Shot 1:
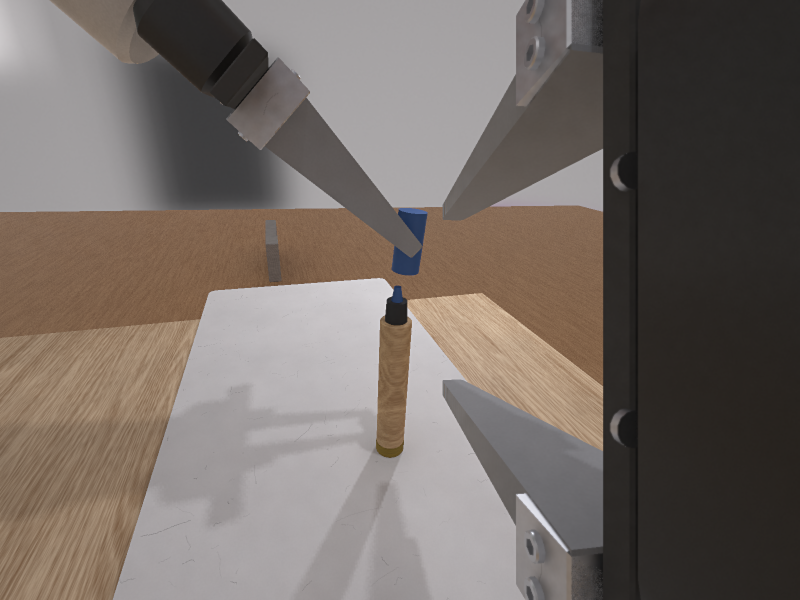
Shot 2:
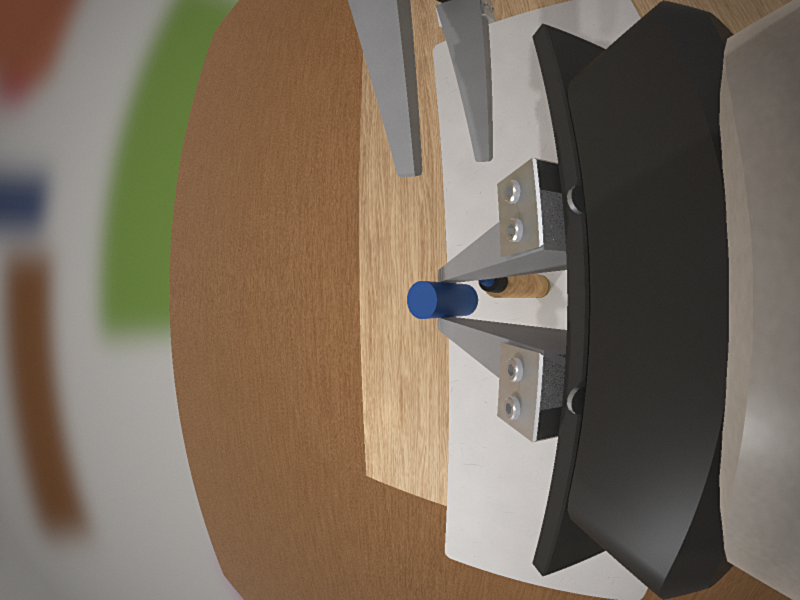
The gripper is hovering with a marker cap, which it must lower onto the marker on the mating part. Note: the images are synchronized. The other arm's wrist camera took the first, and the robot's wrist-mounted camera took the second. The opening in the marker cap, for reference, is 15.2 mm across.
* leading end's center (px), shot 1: (405, 270)
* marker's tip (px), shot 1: (397, 286)
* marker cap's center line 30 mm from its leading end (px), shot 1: (411, 224)
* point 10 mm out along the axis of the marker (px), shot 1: (398, 271)
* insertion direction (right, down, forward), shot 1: [-0.05, 0.91, 0.41]
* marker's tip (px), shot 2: (482, 279)
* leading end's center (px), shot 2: (464, 300)
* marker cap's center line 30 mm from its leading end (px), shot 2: (432, 300)
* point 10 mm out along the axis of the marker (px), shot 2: (474, 278)
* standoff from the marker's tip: 5.9 mm
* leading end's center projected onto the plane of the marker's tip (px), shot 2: (469, 299)
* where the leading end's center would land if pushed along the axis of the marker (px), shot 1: (404, 279)

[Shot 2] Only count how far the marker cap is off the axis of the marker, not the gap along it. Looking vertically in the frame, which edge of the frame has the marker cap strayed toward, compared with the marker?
The bottom edge

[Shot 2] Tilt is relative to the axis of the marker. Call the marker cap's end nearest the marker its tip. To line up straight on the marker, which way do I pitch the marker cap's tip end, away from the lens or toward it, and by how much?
Away from the lens, 4°

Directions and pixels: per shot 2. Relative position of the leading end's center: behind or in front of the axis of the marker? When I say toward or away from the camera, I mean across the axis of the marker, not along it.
behind

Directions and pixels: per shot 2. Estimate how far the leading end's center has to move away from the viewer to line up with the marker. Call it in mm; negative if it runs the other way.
-7.5
